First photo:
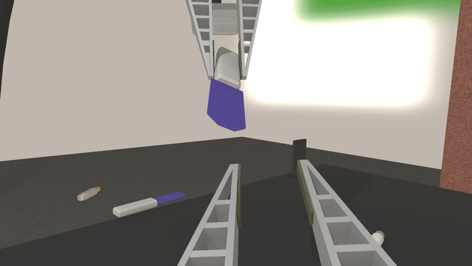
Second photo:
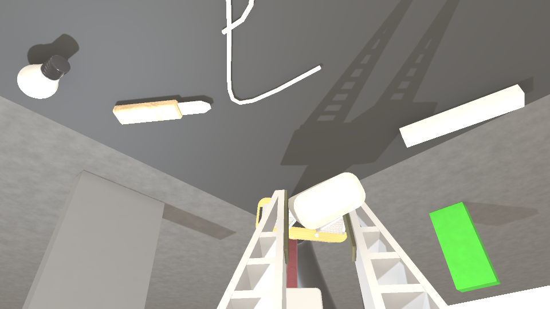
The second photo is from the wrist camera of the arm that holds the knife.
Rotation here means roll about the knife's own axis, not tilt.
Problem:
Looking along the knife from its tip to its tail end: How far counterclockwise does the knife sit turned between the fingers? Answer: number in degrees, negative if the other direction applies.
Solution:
-23
